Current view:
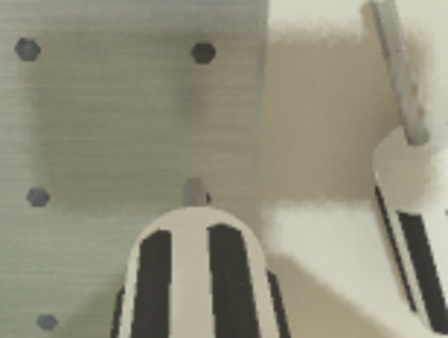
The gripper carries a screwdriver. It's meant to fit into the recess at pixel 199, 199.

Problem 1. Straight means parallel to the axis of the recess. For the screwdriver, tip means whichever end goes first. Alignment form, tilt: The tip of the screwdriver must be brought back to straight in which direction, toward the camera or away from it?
The tip must be brought back 11° toward the camera.
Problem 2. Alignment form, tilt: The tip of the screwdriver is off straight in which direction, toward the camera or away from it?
The tip is off straight by 11° away from the camera.
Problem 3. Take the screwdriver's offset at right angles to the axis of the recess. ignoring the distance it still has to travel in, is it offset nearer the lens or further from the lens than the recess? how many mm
nearer the lens, 11.0 mm
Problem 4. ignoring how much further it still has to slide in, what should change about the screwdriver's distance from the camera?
make it farther
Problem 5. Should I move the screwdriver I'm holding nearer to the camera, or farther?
I should move it farther.
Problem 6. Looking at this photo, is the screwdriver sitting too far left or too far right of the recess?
It's sitting too far left.
